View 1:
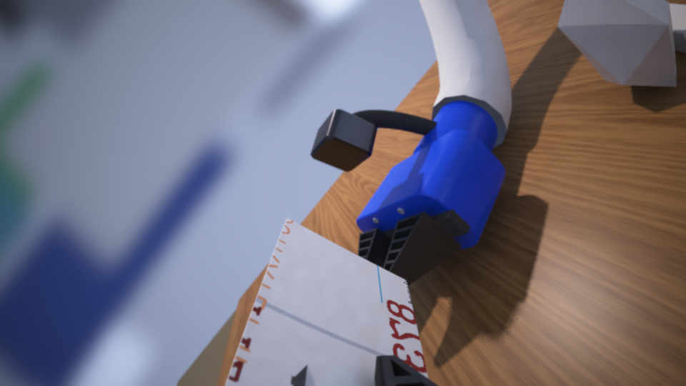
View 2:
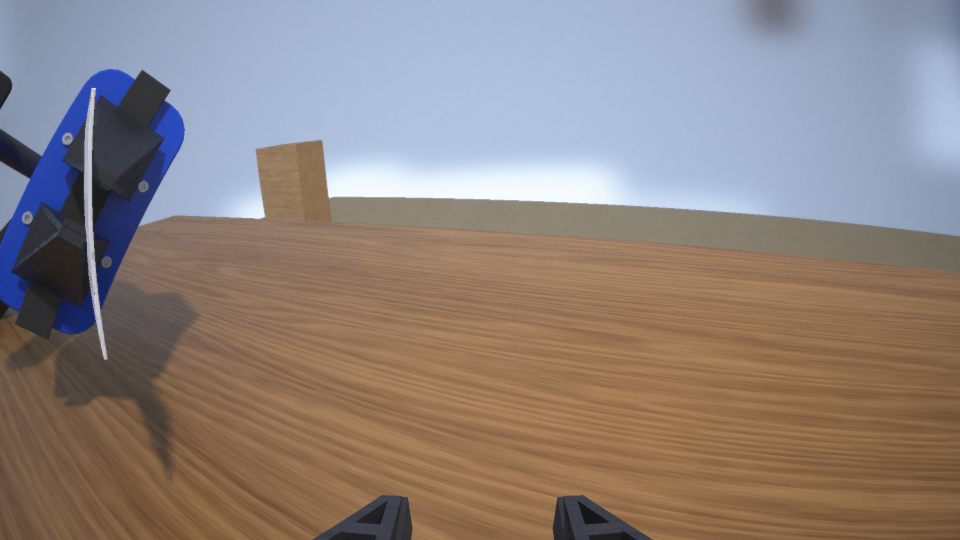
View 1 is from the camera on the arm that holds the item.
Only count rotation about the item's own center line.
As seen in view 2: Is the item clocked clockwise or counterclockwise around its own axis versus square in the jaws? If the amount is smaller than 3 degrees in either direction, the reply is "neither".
counterclockwise
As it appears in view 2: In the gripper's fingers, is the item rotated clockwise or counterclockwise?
counterclockwise
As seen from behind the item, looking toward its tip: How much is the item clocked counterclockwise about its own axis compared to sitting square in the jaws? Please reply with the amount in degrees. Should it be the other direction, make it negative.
-31
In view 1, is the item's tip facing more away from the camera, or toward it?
away
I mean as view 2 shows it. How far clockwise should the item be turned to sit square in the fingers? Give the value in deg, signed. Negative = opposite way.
31
